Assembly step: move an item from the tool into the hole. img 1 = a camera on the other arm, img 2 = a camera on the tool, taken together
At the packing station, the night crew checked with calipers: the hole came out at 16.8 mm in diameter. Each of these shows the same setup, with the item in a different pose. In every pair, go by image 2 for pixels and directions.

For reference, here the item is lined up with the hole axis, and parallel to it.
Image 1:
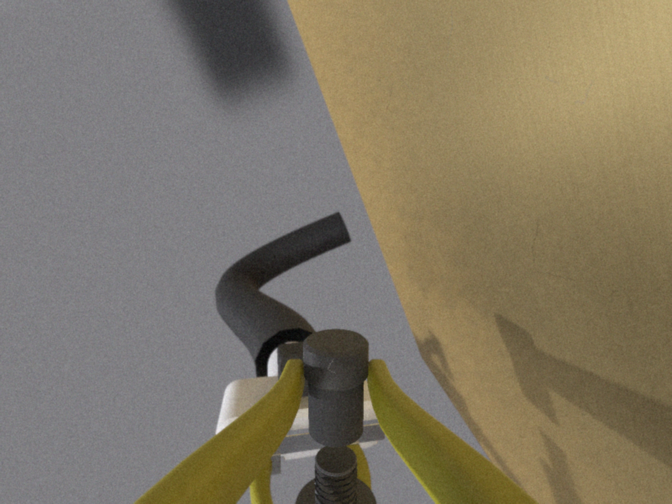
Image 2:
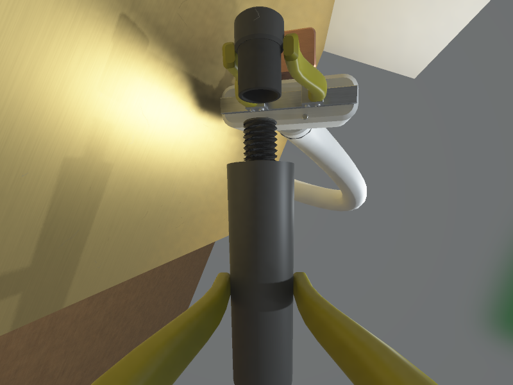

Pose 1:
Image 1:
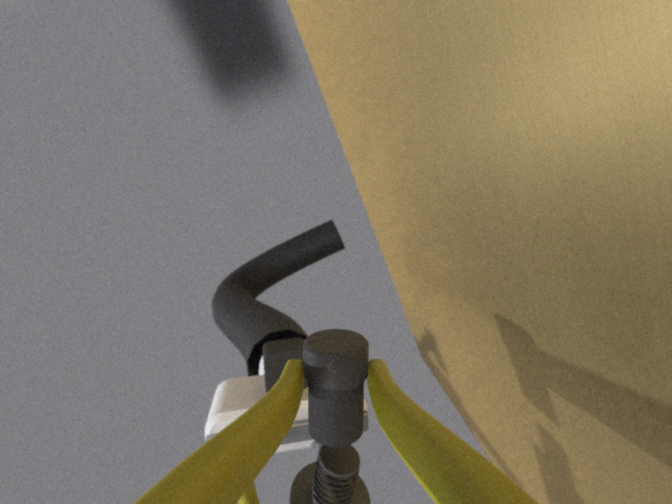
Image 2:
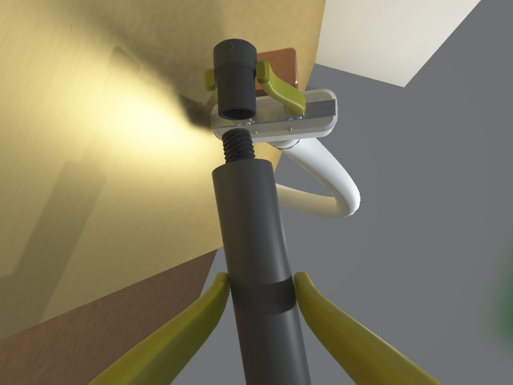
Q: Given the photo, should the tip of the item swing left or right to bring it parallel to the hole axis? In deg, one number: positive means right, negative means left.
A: +7
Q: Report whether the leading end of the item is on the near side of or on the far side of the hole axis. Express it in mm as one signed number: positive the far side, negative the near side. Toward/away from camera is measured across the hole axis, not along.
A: +1.3
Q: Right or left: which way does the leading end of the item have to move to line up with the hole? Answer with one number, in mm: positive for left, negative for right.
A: -1.0
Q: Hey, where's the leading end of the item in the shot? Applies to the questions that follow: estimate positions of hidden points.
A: [236, 134]
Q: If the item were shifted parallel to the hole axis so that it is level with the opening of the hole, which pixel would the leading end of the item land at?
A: [235, 115]

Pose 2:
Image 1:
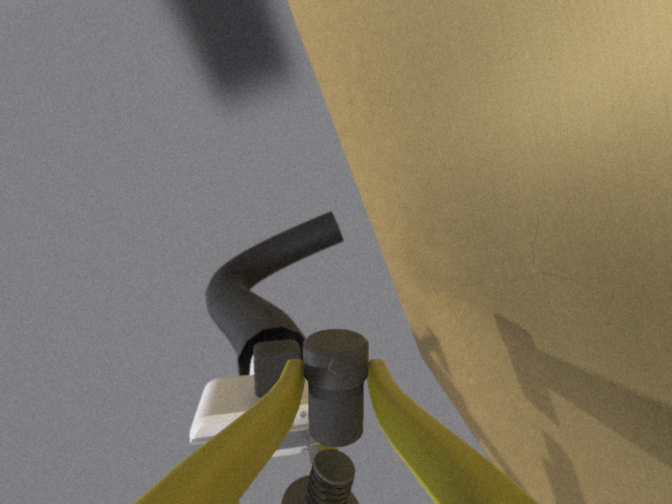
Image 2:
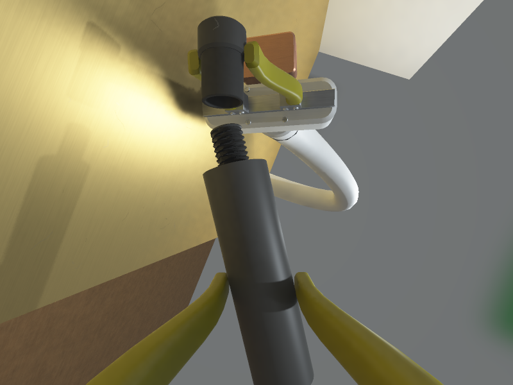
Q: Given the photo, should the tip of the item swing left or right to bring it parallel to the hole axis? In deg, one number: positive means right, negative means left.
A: +12
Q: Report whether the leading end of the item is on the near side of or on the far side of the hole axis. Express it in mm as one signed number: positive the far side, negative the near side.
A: +2.3
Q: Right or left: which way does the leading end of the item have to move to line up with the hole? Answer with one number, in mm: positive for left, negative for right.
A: +1.2
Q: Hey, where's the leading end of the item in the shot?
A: [225, 129]
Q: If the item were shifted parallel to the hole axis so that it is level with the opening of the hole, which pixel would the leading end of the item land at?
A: [225, 104]

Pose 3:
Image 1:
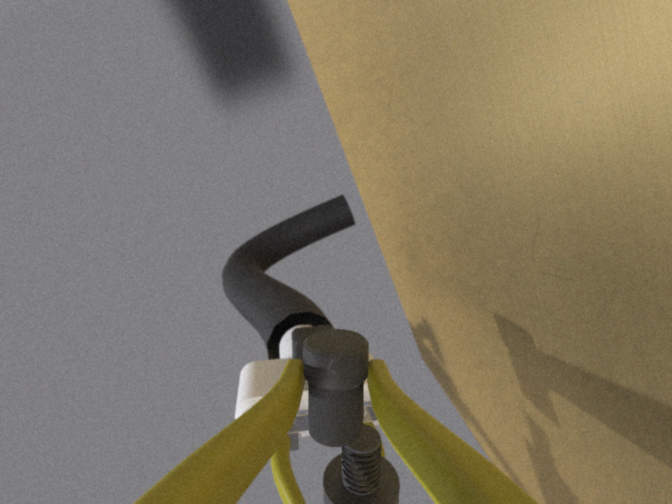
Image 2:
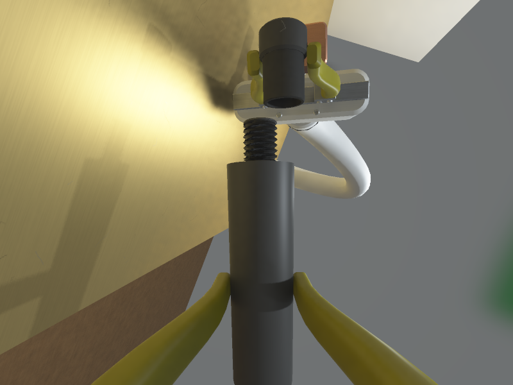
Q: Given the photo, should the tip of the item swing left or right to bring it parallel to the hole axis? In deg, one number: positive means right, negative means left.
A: -1
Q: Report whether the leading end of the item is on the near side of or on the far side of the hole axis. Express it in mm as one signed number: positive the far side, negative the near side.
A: -7.5
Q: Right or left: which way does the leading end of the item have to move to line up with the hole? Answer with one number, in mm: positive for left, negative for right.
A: -11.4
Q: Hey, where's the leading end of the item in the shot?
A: [260, 121]
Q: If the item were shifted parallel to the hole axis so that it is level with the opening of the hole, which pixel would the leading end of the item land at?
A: [259, 99]

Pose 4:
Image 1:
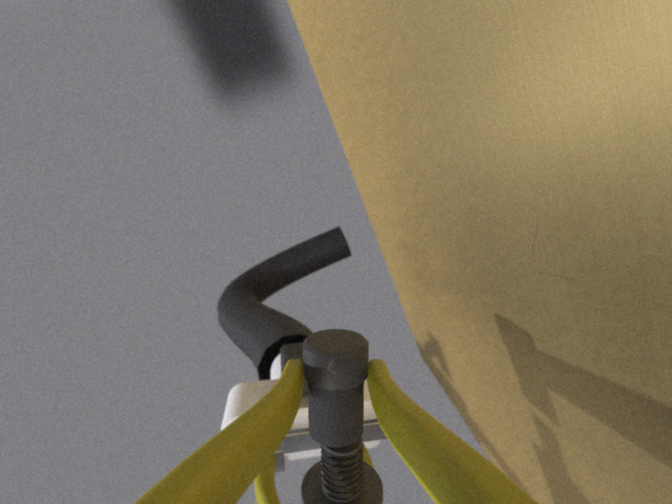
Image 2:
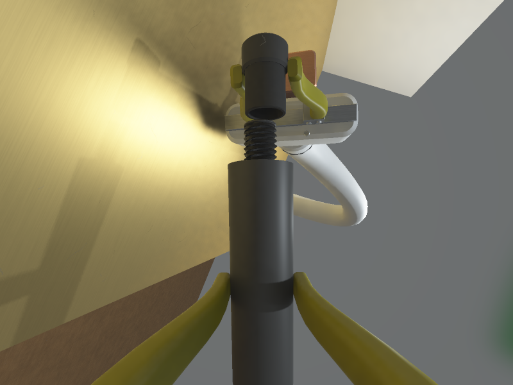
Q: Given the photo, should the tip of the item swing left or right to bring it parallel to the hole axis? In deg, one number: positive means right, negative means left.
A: 0
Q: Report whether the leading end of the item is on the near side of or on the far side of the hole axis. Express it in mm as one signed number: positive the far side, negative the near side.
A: -1.6
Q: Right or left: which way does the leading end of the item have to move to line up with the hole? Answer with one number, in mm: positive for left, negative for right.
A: -2.7
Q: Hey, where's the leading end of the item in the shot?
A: [260, 124]
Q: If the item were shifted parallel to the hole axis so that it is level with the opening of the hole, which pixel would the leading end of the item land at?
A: [260, 113]
